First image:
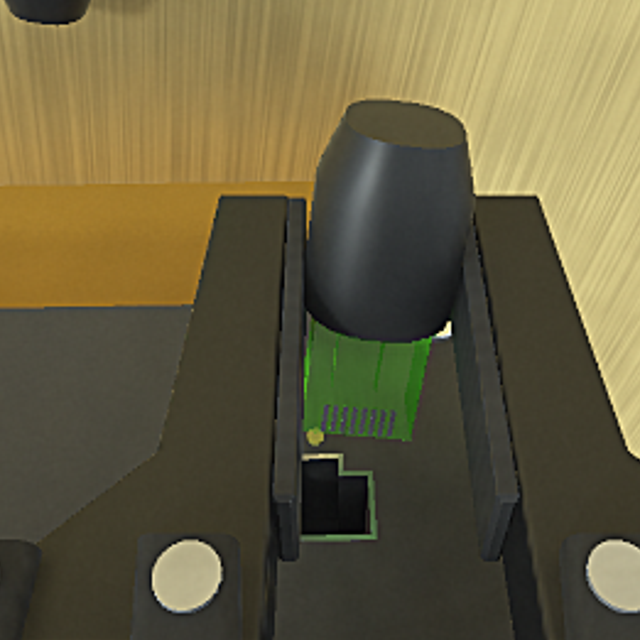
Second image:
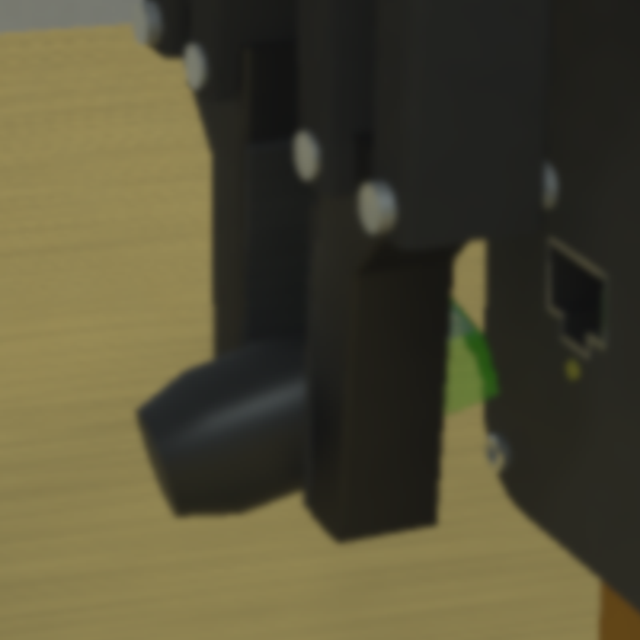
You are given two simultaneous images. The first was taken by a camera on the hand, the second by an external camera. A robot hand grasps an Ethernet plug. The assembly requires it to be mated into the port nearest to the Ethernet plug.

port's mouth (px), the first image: (316, 505)
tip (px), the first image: (353, 415)
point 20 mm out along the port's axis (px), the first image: (313, 403)
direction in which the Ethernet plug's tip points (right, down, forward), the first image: [-0.13, 0.89, 0.44]
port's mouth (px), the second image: (576, 292)
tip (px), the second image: (475, 341)
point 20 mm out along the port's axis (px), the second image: (397, 321)
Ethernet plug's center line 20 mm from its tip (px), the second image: (291, 411)
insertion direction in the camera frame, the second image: [0.88, -0.10, 0.47]
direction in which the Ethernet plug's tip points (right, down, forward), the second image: [0.91, -0.33, 0.26]
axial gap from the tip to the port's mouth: 9.3 mm
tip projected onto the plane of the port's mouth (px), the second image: (556, 328)
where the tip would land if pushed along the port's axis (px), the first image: (352, 460)
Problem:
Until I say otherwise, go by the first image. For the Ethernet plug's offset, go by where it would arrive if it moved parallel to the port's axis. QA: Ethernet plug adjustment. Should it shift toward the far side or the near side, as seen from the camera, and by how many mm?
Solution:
Near side, 5.5 mm
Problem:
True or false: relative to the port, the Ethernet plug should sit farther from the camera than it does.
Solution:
False
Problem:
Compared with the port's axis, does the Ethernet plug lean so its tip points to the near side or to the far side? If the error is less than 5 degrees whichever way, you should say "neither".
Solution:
near side
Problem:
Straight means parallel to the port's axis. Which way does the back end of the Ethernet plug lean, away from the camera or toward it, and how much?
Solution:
Away from the camera, 16.2 degrees.
